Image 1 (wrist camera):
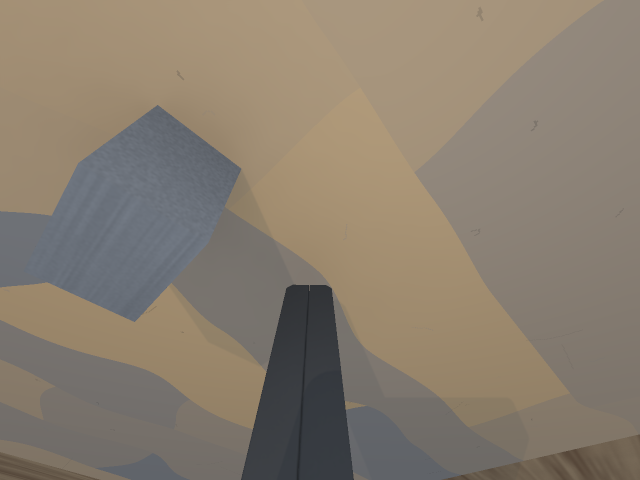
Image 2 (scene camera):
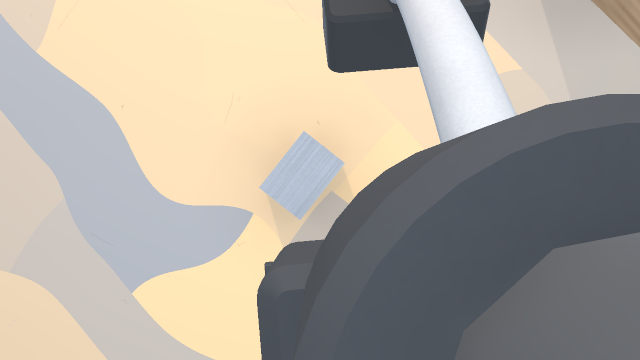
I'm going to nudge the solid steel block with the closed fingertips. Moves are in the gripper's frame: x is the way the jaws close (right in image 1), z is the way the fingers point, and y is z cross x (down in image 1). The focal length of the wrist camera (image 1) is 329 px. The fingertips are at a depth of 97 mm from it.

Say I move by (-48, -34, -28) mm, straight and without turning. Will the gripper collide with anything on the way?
Yes.

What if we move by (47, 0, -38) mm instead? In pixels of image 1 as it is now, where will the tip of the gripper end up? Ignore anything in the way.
(535, 430)
